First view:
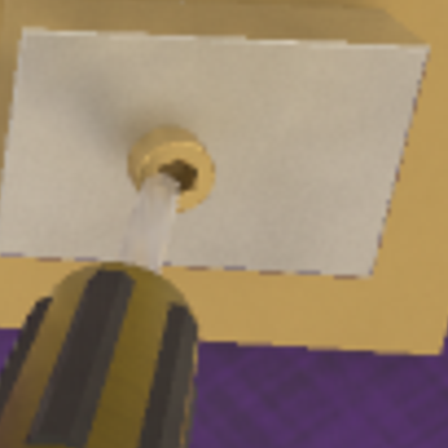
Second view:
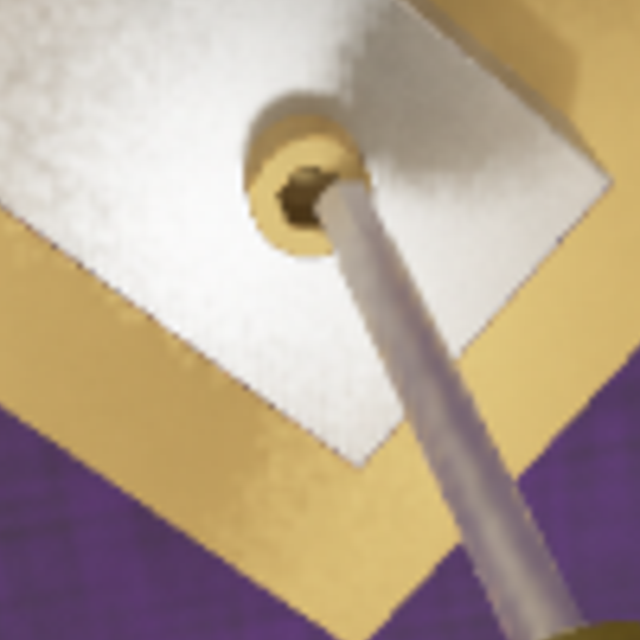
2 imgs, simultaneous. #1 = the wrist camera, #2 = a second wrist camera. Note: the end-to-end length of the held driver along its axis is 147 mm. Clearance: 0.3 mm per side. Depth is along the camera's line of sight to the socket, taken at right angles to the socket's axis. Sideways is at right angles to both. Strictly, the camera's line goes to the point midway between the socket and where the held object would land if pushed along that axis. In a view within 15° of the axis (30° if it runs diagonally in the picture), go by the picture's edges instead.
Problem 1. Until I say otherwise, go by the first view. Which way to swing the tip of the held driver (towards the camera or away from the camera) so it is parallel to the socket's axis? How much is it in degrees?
Towards, 15°

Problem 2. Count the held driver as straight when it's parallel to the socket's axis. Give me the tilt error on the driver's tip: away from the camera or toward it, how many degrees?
Away from the camera, 15°

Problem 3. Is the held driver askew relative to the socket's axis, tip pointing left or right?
Right

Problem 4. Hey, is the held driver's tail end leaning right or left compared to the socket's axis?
Left
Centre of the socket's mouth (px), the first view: (176, 178)
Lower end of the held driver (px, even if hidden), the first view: (160, 190)
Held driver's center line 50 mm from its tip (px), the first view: (135, 271)
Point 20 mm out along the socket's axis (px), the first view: (203, 223)
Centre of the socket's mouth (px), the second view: (311, 199)
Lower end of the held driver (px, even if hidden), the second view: (342, 203)
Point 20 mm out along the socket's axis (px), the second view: (332, 260)
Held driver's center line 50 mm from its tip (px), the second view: (480, 493)
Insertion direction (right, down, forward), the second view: [-0.07, -0.56, 0.83]
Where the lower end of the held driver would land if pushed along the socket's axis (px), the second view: (341, 200)
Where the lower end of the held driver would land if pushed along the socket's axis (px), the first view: (159, 187)

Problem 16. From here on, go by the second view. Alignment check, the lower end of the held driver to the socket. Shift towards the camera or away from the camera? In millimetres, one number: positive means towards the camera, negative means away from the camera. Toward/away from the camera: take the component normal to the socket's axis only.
1.4

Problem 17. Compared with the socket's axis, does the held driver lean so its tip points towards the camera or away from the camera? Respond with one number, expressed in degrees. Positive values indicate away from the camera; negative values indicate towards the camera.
-18

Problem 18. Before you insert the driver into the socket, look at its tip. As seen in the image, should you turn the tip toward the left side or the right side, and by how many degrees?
The right side, 3 degrees

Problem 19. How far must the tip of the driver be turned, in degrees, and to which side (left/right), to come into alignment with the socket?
3 degrees, right

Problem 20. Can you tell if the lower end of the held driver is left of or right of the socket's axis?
Right

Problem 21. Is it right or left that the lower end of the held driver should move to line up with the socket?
Left
